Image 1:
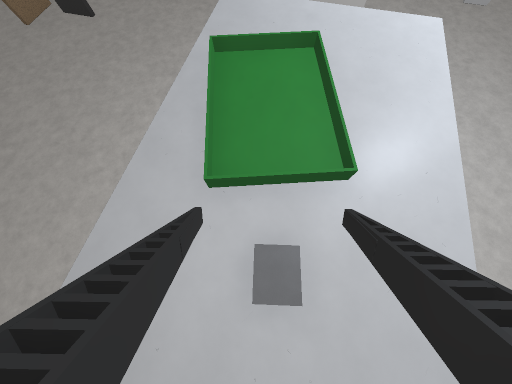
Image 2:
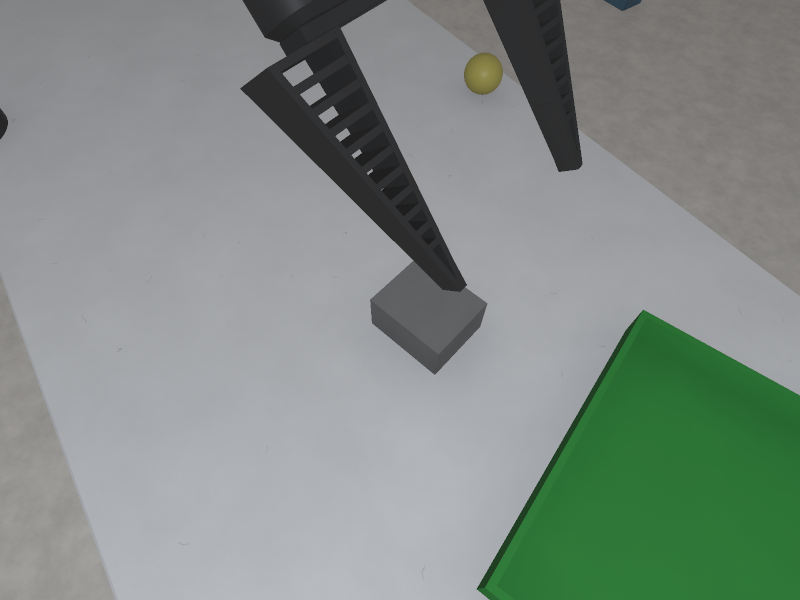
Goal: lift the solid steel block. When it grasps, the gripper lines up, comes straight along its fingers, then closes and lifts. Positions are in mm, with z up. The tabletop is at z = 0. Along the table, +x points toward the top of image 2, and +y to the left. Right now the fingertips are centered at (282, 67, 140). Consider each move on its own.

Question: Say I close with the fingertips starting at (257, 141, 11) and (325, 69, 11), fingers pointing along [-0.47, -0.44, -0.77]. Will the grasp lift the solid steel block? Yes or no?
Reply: Yes

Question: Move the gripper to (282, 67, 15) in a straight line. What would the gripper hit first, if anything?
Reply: Nothing

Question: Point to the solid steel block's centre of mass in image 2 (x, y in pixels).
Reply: (427, 313)
